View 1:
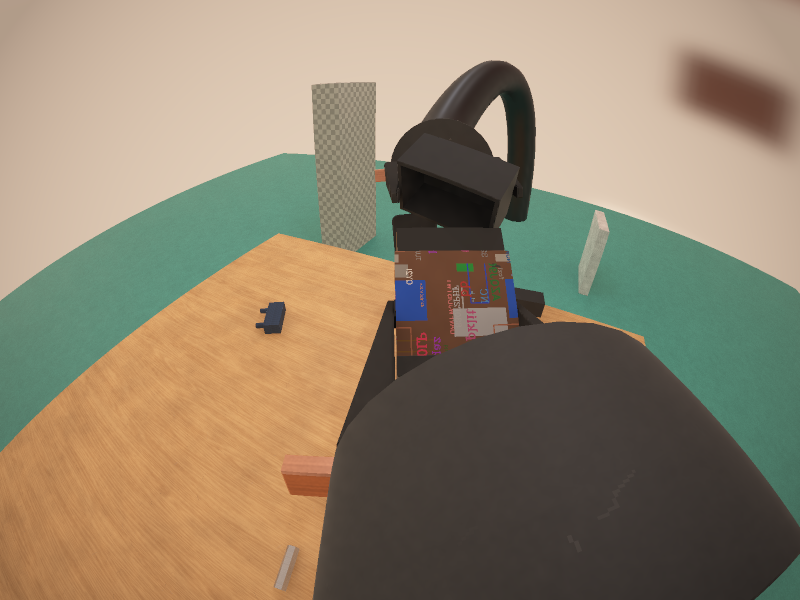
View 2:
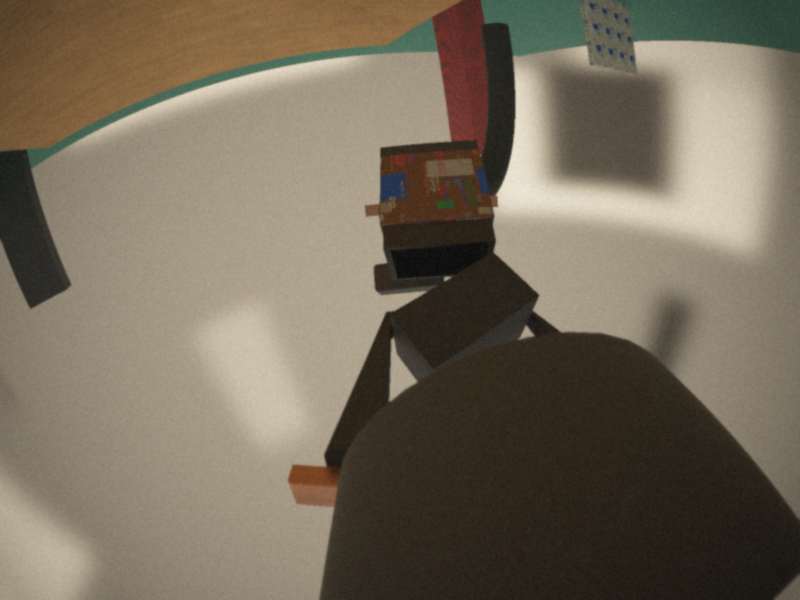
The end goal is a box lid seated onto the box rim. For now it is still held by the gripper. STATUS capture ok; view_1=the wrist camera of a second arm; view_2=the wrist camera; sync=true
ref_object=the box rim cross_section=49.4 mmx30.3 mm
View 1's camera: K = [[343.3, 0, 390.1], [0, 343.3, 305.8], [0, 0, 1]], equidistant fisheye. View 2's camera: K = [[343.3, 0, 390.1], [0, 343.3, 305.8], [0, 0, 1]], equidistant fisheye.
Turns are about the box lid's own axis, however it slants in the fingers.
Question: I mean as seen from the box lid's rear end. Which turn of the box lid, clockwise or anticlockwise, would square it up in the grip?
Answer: clockwise
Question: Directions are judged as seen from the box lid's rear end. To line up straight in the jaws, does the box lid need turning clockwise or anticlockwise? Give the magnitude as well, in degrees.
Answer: clockwise, 3°
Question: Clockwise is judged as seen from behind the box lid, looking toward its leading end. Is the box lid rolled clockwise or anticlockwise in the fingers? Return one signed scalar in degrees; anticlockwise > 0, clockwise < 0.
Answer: 3
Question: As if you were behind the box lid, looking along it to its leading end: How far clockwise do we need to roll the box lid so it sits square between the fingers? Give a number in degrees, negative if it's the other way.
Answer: 3
